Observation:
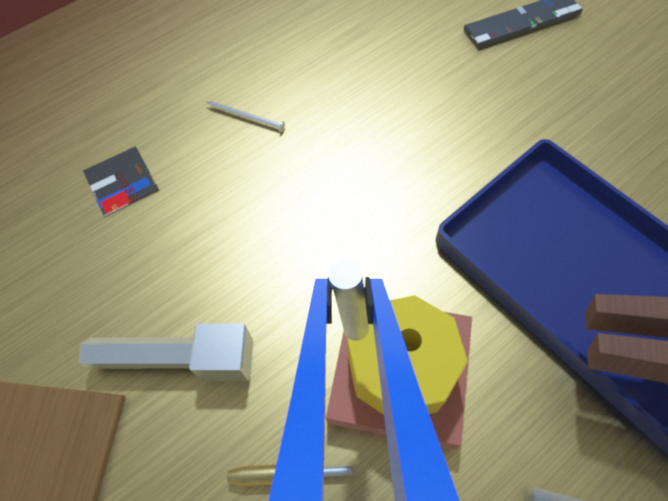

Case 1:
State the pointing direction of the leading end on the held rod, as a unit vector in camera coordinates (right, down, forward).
[0.10, 0.44, 0.89]
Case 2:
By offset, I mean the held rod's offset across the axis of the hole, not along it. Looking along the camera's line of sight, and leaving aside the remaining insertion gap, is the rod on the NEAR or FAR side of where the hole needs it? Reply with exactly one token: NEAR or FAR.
NEAR
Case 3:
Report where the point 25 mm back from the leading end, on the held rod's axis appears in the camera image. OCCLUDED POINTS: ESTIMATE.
[351, 305]
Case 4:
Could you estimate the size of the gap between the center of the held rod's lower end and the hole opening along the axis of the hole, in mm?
28.8
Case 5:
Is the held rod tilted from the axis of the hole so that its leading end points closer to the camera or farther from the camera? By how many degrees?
1° farther
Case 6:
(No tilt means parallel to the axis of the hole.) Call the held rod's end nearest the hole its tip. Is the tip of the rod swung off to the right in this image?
Yes.
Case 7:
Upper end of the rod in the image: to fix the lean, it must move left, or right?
right
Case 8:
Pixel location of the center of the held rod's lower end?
[356, 328]
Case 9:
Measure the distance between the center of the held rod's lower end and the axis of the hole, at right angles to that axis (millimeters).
23.9
